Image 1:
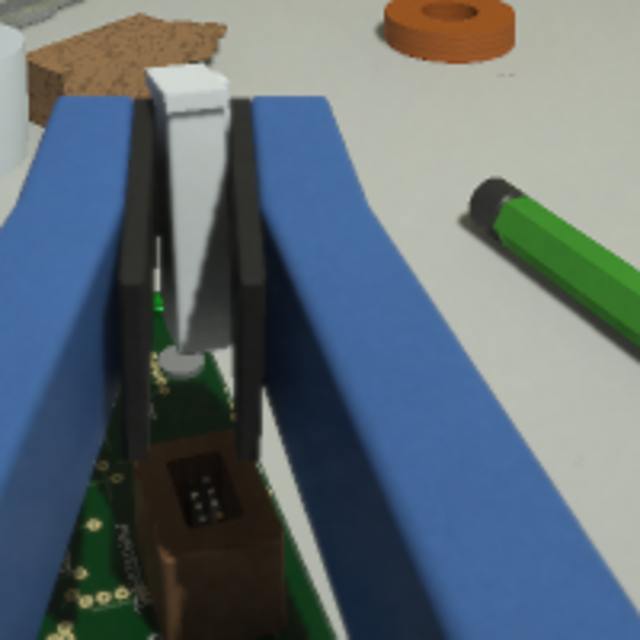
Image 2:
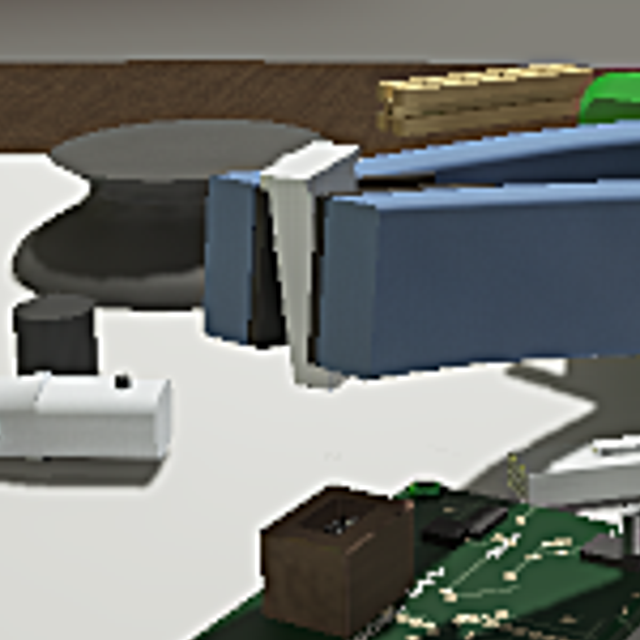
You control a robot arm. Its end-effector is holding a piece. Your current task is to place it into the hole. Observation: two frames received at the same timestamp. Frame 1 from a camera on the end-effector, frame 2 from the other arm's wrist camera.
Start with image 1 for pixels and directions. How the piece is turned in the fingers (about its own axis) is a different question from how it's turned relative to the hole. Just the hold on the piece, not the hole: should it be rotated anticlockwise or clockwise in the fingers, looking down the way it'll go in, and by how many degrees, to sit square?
Clockwise, 12°
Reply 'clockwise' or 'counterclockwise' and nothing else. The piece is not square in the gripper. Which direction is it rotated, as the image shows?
counterclockwise
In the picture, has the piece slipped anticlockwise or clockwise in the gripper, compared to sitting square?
anticlockwise
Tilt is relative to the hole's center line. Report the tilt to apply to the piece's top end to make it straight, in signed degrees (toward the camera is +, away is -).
+8°
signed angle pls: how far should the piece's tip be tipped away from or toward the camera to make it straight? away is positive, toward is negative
+8°
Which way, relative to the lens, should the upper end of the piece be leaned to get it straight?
Toward the lens
